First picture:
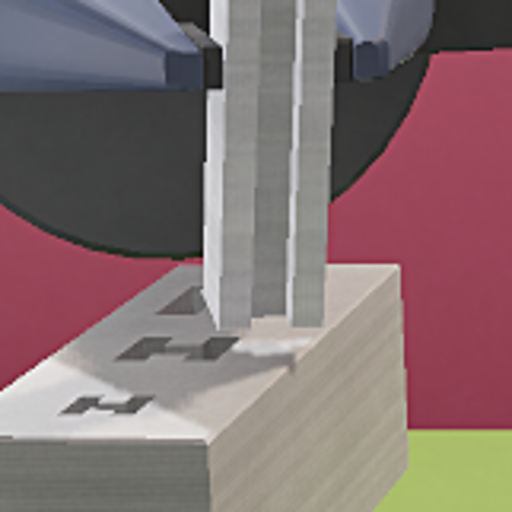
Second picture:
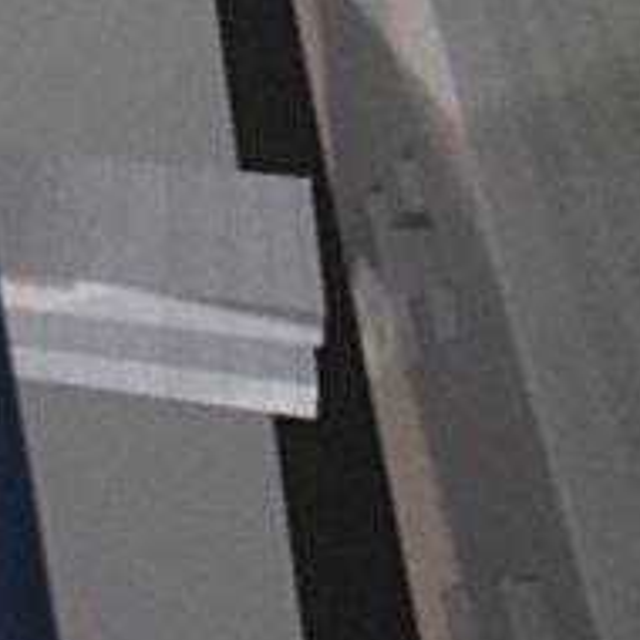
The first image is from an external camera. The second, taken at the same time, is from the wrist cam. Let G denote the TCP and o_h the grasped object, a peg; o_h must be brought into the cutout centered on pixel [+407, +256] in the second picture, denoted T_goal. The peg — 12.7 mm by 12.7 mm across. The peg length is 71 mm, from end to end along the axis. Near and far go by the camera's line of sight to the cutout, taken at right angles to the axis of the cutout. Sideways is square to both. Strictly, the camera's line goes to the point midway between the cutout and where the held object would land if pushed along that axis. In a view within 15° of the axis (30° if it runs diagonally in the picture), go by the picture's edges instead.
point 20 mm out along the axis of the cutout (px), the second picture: (147, 254)
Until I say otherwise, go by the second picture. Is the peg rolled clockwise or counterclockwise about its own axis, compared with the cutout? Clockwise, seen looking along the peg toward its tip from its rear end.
counterclockwise
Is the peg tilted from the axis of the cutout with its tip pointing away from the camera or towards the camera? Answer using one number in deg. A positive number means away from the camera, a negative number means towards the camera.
-9
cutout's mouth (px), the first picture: (177, 349)
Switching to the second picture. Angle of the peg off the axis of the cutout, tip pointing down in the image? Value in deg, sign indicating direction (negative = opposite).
6
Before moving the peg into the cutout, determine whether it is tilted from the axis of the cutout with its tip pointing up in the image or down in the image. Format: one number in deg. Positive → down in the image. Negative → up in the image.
6
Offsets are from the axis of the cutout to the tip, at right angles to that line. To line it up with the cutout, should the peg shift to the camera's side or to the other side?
the camera's side
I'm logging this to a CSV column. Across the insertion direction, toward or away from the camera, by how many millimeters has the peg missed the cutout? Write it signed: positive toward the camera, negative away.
-11
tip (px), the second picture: (311, 294)
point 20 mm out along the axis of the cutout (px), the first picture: (167, 189)
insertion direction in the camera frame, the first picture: [0.07, 0.97, 0.22]
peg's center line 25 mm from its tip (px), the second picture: (18, 259)
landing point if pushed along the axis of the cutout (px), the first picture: (264, 349)
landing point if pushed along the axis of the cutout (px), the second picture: (369, 294)
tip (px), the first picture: (262, 309)
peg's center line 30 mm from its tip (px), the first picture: (269, 72)
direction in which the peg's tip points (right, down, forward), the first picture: [-0.01, 0.93, 0.38]
